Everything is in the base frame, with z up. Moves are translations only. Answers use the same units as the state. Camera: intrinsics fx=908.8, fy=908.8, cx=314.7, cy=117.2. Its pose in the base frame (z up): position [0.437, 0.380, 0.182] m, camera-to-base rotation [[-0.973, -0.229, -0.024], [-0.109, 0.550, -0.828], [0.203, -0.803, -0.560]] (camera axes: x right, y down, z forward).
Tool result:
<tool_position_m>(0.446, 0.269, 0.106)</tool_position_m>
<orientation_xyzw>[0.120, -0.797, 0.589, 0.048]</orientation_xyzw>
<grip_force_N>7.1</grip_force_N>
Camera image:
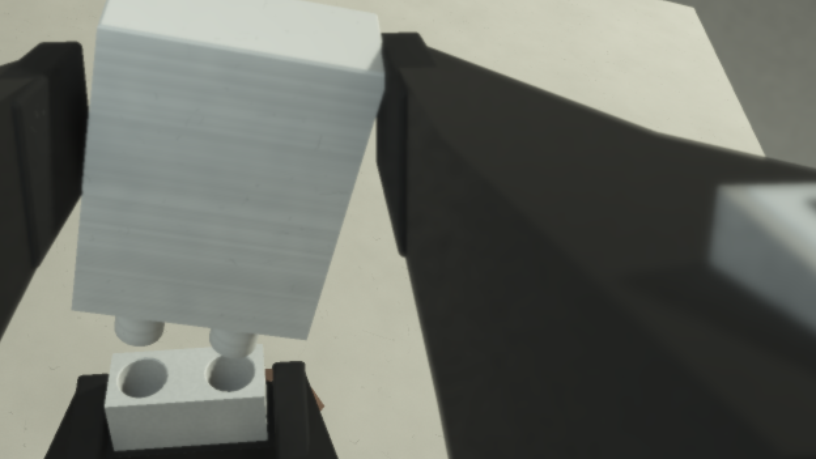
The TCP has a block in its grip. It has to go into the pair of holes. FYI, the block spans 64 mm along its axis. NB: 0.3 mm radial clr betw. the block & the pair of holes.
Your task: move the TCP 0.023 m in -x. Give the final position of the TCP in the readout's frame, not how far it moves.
(0.423, 0.269, 0.106)
